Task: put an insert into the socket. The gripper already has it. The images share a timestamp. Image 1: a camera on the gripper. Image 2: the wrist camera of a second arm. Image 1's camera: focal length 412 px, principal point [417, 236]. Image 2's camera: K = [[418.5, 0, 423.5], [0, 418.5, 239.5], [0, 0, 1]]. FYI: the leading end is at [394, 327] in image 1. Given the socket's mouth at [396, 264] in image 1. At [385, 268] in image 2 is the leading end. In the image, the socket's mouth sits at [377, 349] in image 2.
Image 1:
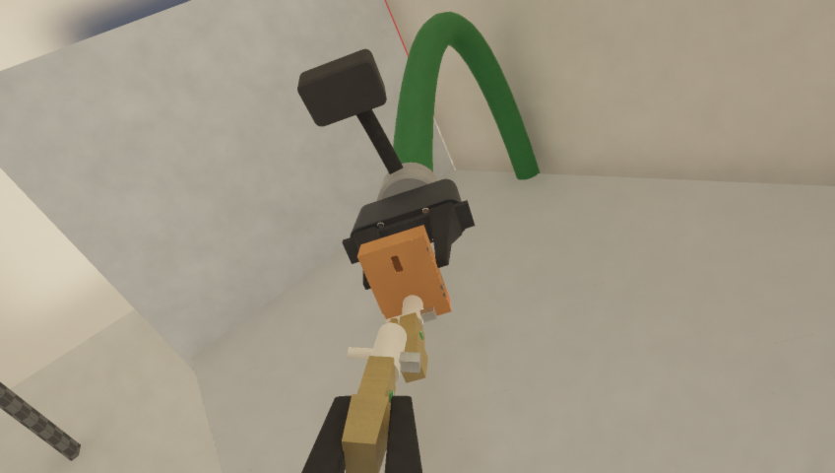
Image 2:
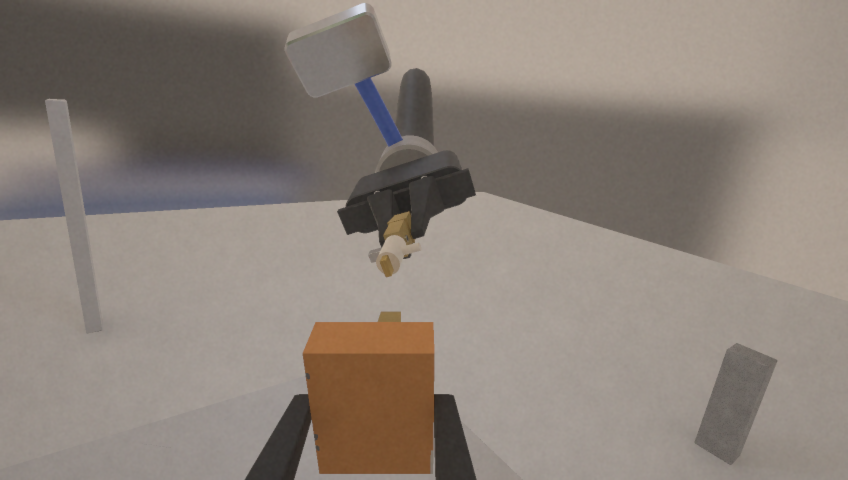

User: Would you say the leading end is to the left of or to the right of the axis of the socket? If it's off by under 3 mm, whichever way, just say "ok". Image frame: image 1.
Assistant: ok

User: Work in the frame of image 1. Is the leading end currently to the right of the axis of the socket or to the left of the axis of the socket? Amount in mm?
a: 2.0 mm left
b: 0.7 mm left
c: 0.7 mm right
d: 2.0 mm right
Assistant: d

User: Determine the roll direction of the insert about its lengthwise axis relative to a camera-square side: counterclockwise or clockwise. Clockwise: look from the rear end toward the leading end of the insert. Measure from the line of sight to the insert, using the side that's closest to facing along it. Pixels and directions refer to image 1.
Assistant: counterclockwise

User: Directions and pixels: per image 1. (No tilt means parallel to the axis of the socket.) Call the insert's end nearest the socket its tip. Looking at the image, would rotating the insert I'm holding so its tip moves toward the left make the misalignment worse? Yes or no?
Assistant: No

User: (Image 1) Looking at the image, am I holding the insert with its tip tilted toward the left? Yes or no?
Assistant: No

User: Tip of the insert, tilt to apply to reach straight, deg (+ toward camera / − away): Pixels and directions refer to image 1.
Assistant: -3°

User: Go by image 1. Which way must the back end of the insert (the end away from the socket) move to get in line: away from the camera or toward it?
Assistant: Toward it

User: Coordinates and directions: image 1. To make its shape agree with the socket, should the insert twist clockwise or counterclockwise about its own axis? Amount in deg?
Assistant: counterclockwise, 18°

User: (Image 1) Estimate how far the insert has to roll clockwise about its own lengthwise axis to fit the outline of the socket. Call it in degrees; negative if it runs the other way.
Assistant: -18

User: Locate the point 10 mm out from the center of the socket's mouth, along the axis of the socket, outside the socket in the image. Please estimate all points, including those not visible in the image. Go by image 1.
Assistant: [395, 272]

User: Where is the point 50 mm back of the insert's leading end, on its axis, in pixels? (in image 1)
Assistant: [368, 429]

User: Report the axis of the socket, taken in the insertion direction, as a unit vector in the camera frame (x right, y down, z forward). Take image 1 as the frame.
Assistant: [0.00, -0.38, 0.93]

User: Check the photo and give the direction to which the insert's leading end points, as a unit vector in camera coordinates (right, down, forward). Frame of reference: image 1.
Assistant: [0.11, -0.41, 0.91]

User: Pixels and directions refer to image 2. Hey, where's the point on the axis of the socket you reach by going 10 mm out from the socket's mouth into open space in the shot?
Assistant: [379, 331]

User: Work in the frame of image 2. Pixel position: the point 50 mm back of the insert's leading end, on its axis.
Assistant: [402, 229]

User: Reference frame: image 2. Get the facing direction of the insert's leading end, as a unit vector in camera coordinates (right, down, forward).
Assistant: [-0.11, 0.39, -0.91]

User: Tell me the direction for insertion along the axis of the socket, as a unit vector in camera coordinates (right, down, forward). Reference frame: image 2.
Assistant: [0.00, 0.39, -0.92]

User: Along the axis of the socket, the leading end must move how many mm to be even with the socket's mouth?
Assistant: 59.2 mm

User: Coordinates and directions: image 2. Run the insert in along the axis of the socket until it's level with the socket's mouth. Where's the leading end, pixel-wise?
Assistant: [370, 350]

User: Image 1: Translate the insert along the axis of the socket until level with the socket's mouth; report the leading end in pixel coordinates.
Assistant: [400, 263]
